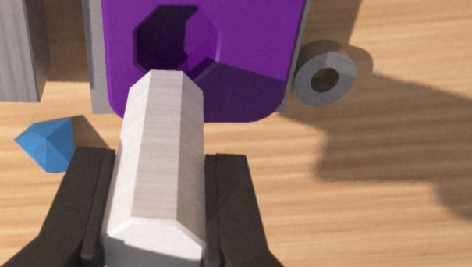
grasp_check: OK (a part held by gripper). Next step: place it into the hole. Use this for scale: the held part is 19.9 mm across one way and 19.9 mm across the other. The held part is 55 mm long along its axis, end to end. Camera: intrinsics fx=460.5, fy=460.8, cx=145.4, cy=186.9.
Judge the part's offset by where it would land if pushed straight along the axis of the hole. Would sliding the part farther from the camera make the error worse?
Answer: Yes

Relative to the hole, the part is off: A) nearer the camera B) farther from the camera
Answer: B

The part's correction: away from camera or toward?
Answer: Toward the camera.

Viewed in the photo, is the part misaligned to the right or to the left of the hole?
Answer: Left

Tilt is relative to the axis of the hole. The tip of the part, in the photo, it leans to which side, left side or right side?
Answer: right

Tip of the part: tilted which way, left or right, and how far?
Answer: 5° to the right
